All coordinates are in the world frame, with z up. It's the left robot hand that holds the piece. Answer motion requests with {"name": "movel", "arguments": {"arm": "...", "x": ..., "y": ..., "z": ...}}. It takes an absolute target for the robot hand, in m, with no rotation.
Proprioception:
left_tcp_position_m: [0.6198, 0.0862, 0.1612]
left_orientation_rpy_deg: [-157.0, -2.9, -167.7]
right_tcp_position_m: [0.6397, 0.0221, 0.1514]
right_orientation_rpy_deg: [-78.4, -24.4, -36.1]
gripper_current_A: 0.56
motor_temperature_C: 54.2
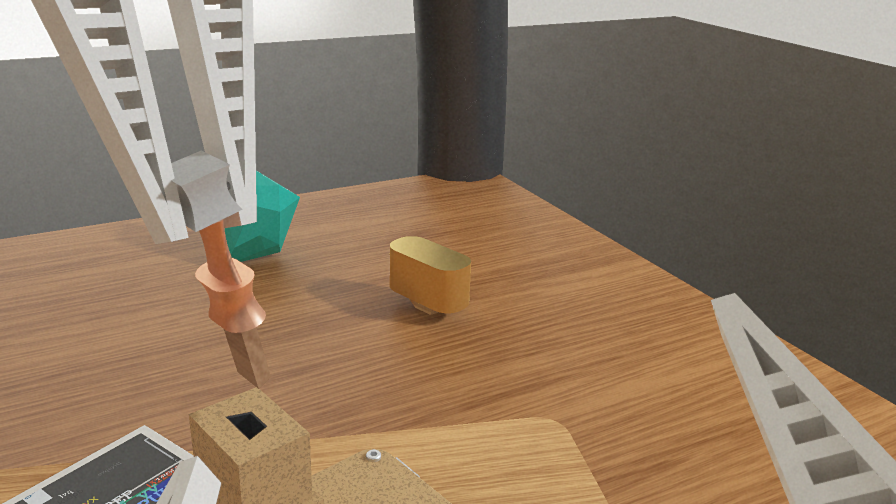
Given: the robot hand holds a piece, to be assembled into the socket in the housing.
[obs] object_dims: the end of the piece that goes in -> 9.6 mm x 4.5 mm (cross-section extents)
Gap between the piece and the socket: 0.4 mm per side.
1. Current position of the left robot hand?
[0.6198, 0.0862, 0.1612]
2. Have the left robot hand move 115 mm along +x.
{"name": "movel", "arguments": {"arm": "left", "x": 0.7348, "y": 0.0862, "z": 0.1612}}
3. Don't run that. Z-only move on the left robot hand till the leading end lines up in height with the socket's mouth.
{"name": "movel", "arguments": {"arm": "left", "x": 0.6198, "y": 0.0862, "z": 0.1512}}
